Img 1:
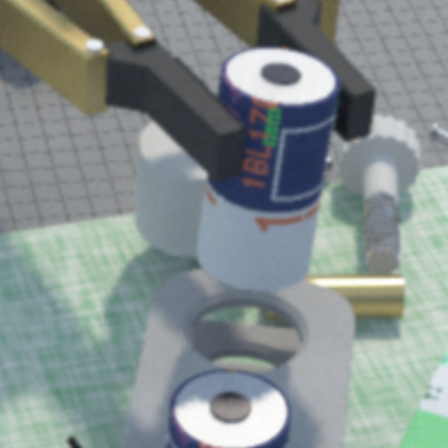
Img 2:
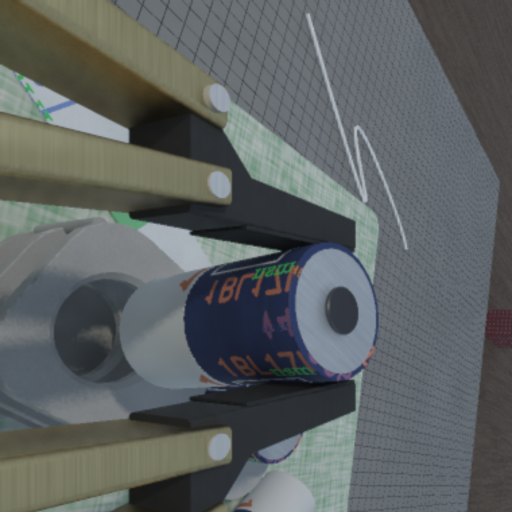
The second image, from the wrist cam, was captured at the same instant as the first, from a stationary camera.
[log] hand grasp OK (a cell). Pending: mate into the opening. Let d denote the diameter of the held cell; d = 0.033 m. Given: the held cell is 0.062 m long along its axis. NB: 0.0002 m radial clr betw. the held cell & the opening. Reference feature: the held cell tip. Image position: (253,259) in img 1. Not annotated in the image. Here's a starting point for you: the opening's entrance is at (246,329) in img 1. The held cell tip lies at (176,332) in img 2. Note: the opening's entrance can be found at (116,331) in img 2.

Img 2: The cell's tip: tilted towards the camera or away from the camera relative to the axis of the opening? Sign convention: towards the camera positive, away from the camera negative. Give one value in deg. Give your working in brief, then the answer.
If it were straight, the cell would be seen about 38° from end-on
It's seen about 35° from end-on
Its rear end leans 38 - 35 = 3° towards the camera, so its tip points away from the camera
Answer: -3
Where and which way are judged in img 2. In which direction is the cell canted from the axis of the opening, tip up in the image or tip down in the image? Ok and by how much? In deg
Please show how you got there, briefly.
Tip at (176,332)
50 mm back along its center line: (305,315)
If it were straight, that would be at (313,335)
The difference has a component of 19.2 px up in the image
At about 3.99 px/mm, that's 19.2 / 3.99 = 4.8 mm
Its rear end leans asin(4.8 / 50) = 6° that way, so its tip points down in the image
Answer: 6° down
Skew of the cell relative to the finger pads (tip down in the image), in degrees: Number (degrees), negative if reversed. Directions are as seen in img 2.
6
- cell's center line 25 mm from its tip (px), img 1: (264,186)
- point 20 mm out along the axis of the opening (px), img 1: (251,278)
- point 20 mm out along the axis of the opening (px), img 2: (158,332)
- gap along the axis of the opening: 27.3 mm
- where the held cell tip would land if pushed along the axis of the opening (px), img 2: (116,331)
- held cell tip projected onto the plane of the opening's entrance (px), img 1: (246,330)
